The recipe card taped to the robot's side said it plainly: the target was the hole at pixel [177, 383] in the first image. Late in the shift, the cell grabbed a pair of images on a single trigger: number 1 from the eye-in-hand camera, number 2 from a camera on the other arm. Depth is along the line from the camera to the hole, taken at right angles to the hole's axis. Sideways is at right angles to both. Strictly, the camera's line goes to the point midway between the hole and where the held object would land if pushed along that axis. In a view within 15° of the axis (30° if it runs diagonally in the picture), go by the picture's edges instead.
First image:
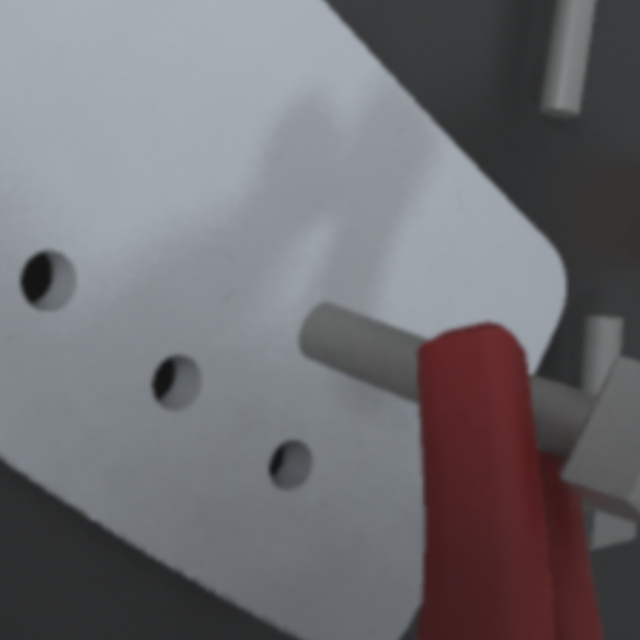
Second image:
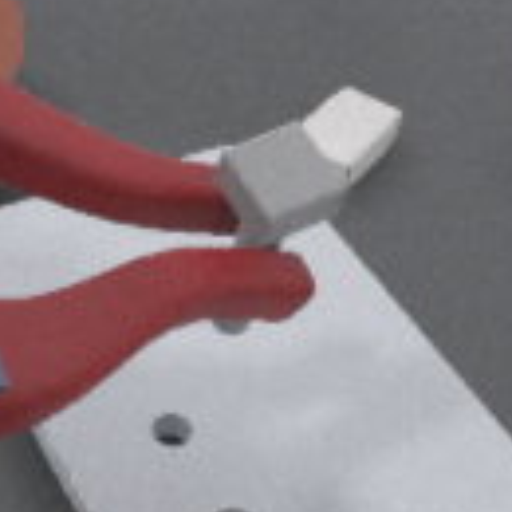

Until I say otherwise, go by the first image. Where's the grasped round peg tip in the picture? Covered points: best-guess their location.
(320, 330)
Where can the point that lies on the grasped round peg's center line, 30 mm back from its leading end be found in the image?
(600, 433)
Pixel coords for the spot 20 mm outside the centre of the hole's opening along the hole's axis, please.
(298, 420)
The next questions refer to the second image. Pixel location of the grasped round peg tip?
(230, 316)
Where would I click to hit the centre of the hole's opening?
(171, 429)
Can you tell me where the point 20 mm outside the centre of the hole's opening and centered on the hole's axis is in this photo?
(182, 338)
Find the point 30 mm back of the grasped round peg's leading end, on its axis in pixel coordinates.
(273, 201)
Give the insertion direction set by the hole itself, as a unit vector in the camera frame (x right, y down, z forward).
[-0.05, 0.69, 0.72]
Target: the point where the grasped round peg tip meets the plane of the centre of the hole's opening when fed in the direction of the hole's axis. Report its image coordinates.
(217, 402)
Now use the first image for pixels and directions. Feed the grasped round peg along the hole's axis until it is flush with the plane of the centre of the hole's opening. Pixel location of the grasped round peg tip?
(206, 305)
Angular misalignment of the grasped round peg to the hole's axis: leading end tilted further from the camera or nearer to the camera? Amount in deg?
nearer, 13°
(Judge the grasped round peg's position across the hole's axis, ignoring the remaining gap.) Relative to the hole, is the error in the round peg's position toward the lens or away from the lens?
Away from the lens
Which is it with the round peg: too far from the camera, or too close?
Too far from the camera, 1.0 mm.
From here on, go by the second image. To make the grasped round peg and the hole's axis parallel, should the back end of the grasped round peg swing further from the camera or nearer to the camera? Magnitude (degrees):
further, 15°
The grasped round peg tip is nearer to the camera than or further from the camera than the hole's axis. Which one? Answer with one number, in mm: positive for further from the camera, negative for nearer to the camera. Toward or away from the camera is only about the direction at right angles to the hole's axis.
6.7
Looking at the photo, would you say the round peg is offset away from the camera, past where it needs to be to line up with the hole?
Yes
